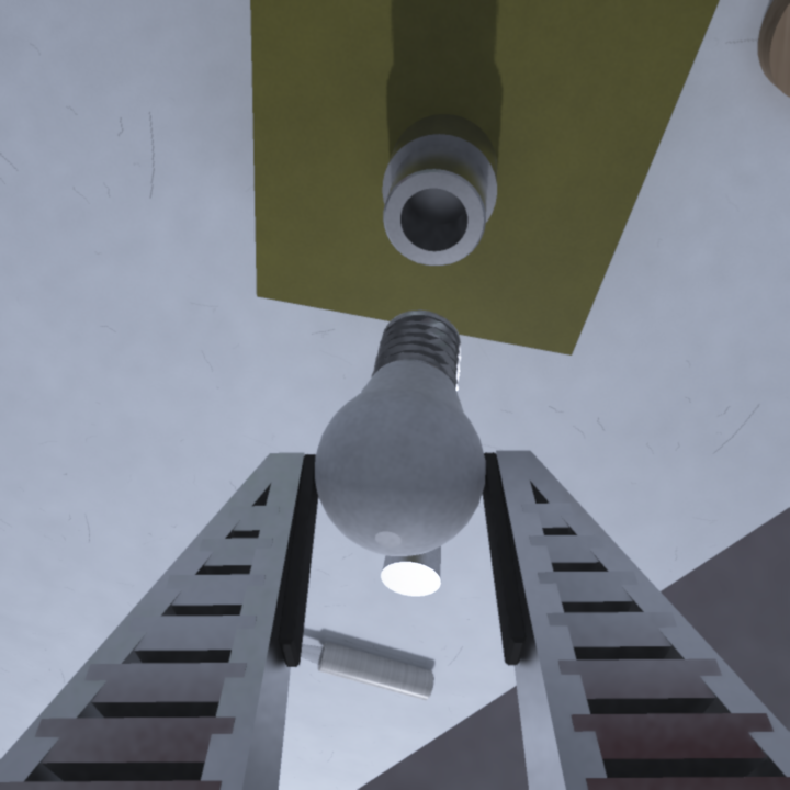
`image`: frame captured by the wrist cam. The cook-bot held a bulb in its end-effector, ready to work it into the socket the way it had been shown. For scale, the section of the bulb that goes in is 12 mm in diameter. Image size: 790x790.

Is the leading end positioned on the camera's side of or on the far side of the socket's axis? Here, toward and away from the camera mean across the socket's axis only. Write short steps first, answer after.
Leading end at (421, 341), socket at (433, 221)
Gap along the axis ≈ 37.7 mm
Pushed straight in, it lands at (440, 225)
Its miss has a component of 3.6 px away from the camera
Scale that way ≈ 4.85 px/mm
Offset = 3.6 / 4.85 = 0.7 mm
So: Far side
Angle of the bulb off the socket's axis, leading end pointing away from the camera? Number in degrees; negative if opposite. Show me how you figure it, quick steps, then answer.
If it were straight, the bulb would be seen about 37° from end-on
It's seen about 38° from end-on
Its tail end leans 38 - 37 = 1° away from the camera, so its leading end points towards the camera
So: -1
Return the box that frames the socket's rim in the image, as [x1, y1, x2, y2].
[400, 188, 467, 251]
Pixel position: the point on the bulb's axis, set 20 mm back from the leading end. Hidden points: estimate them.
(405, 439)
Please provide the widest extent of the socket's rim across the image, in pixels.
68
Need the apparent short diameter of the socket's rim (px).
63
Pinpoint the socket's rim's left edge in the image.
(400, 215)
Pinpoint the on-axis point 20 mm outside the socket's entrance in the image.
(424, 274)
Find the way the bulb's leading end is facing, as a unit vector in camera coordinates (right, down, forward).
[0.13, -0.67, 0.73]
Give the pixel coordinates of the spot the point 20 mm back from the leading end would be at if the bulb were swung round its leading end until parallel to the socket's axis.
(405, 437)
